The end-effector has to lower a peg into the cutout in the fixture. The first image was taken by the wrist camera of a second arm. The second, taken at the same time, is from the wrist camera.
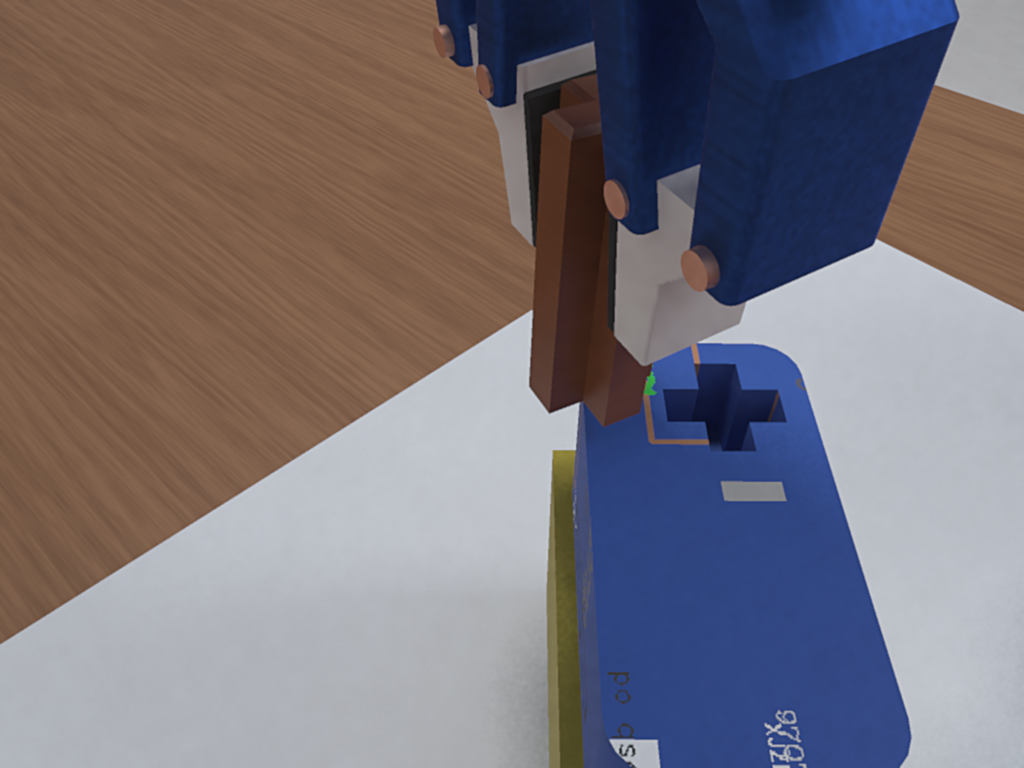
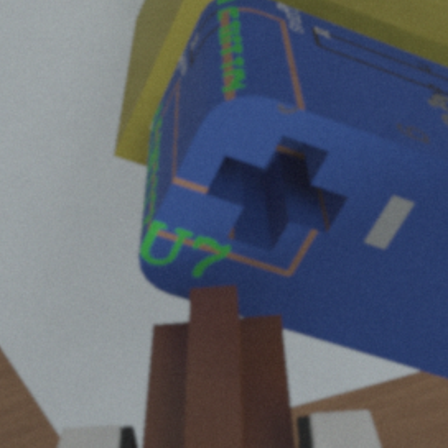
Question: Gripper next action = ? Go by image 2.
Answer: Swing the peg's rear end 2 degrees farther from the camera, pivoting on its tip. Twist it 28 degrees clockwise, as seen from its rear end. Shift the peg 11 mm right and 22 mm closer to the camera. Then slide it straight in.

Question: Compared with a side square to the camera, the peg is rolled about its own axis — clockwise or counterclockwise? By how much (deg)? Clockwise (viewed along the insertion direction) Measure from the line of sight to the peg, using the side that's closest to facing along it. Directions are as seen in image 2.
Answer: 5 degrees counterclockwise

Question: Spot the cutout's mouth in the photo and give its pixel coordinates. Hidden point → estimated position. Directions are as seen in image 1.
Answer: (723, 405)

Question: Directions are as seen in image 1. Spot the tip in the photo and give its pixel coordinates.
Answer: (589, 385)

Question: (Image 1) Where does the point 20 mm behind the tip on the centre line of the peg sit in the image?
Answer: (600, 295)

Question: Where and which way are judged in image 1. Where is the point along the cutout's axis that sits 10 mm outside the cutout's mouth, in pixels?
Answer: (734, 366)

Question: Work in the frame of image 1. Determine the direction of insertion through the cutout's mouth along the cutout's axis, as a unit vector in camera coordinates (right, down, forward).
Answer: [0.01, 0.68, 0.73]

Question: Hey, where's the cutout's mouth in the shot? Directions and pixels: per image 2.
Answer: (277, 195)

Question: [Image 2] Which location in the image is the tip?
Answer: (219, 332)

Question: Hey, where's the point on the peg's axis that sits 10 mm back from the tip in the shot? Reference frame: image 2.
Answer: (219, 382)

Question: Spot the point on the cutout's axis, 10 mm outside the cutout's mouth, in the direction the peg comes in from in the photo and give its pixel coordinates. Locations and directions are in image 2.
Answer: (283, 239)

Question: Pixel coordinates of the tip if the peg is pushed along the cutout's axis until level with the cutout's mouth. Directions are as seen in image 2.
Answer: (218, 306)

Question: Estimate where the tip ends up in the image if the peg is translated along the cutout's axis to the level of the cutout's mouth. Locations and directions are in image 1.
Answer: (587, 406)

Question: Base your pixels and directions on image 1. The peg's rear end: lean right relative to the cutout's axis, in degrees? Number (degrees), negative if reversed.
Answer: 1
